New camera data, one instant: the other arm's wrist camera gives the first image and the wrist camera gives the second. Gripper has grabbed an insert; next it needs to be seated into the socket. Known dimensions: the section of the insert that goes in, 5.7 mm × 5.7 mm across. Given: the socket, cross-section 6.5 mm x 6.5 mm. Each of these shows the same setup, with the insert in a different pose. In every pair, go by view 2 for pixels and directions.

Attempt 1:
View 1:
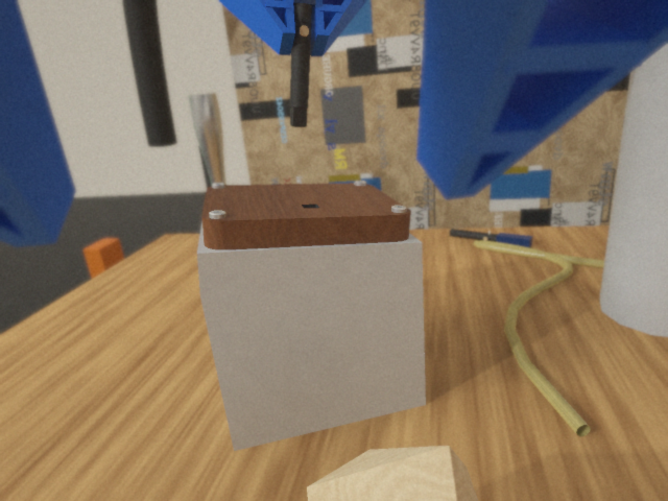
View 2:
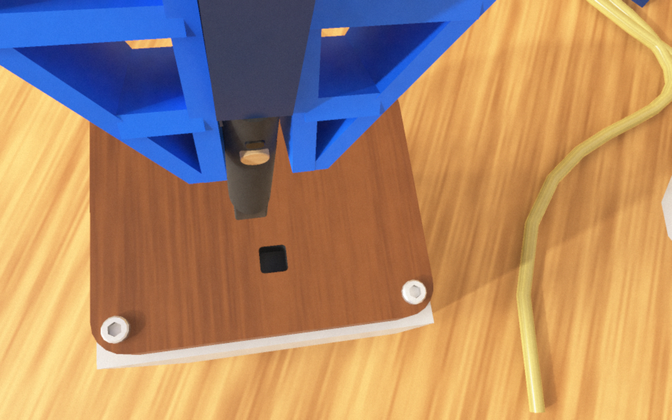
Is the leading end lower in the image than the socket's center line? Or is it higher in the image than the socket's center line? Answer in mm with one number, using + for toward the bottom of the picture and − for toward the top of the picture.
-4
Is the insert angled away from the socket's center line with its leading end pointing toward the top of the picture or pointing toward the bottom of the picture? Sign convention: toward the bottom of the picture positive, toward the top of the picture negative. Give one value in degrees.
1
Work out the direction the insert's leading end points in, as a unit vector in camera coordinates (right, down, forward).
[-0.16, 0.30, 0.94]

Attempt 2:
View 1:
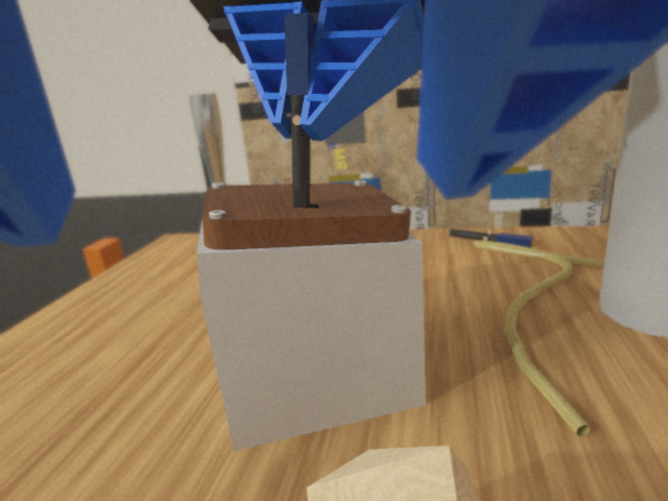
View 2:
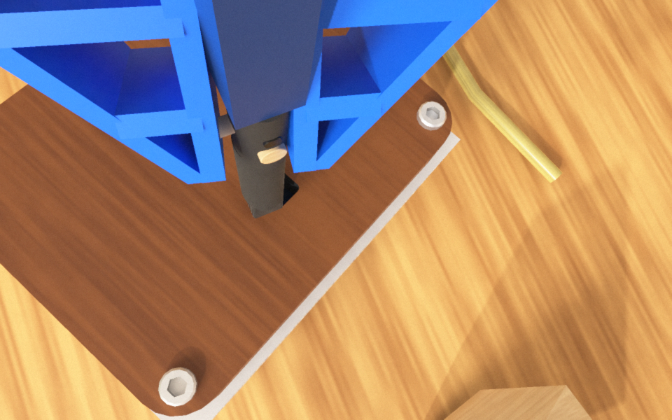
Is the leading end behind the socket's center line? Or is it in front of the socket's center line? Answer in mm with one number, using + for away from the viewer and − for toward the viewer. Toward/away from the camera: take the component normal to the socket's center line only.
-3
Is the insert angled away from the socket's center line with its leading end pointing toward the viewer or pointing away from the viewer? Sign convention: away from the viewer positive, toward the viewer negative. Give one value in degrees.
1
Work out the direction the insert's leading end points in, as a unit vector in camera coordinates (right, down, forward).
[-0.12, 0.28, 0.95]

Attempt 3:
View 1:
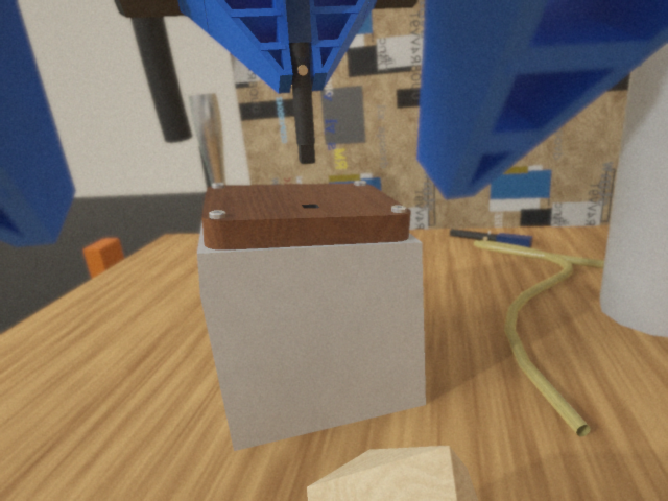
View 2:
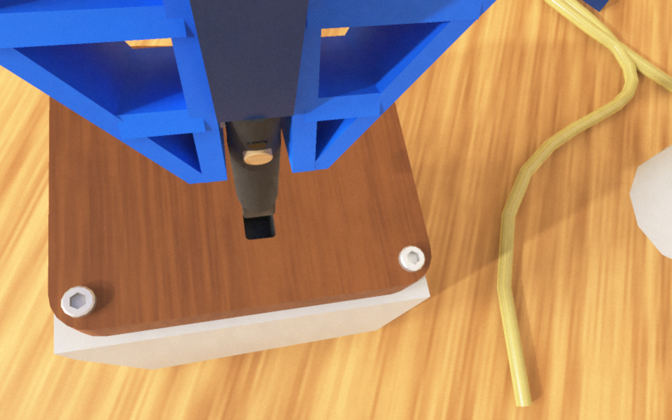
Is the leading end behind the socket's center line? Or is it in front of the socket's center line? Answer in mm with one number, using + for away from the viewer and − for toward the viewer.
-2
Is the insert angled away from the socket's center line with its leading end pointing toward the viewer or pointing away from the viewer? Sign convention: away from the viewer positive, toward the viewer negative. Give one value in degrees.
5
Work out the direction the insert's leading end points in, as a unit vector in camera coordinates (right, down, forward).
[-0.13, 0.29, 0.95]

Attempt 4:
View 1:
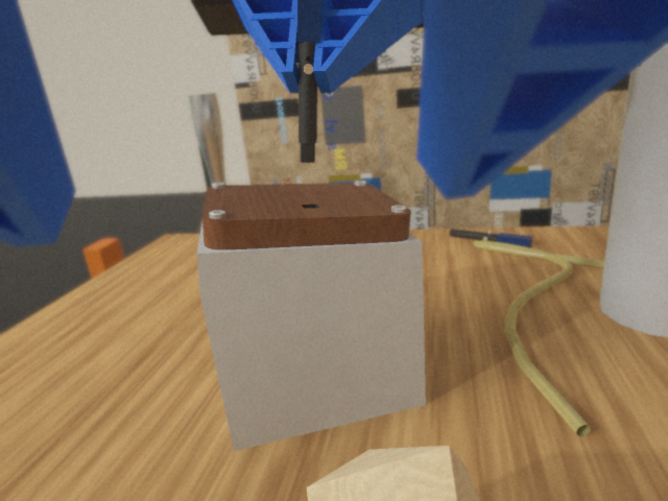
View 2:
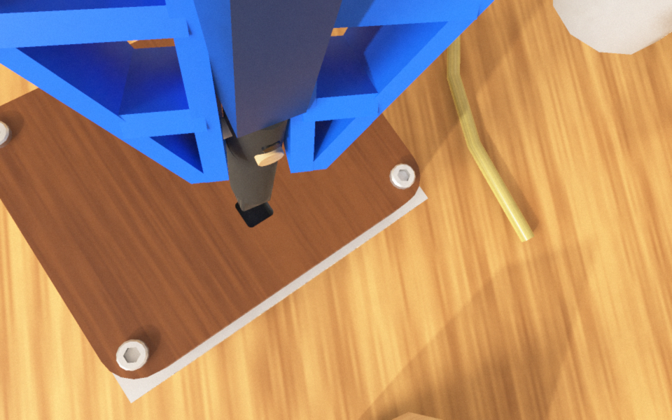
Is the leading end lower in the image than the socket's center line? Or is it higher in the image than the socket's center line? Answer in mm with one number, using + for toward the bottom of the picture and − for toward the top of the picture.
1
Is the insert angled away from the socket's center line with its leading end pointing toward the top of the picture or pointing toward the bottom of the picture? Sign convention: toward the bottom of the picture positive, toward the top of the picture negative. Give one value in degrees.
0
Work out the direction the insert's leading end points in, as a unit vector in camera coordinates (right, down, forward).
[-0.18, 0.23, 0.96]
